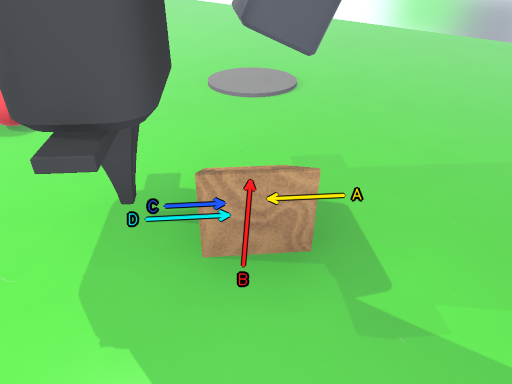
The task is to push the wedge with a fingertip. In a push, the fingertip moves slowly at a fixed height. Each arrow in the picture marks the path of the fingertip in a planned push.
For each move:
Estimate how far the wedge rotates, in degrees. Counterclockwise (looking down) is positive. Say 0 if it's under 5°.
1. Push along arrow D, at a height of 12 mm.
13
